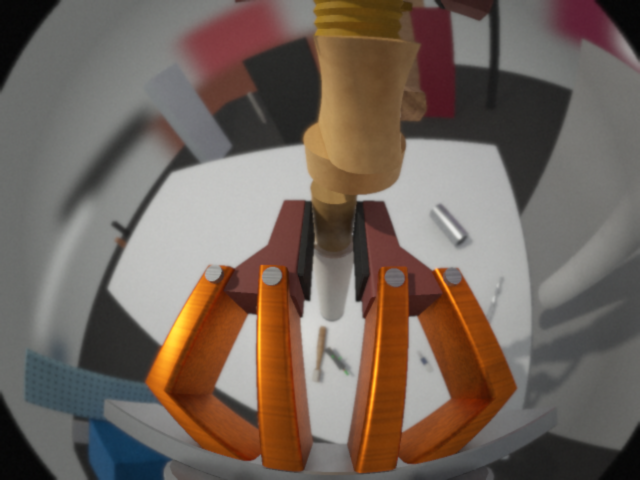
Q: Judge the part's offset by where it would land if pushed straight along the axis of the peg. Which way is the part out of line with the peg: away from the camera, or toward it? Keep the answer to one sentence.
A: It is out of line toward the camera.

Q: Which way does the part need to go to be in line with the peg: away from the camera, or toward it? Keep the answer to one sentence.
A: It needs to go away from the camera.

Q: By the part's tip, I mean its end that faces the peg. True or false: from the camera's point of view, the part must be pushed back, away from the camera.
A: True

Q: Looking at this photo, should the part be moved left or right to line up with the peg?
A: It should be moved left.

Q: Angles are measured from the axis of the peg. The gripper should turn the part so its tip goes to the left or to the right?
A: So the tip goes to the left.

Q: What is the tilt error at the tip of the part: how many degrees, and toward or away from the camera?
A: 2° toward the camera

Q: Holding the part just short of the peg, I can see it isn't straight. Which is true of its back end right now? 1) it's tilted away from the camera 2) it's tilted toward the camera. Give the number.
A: 1
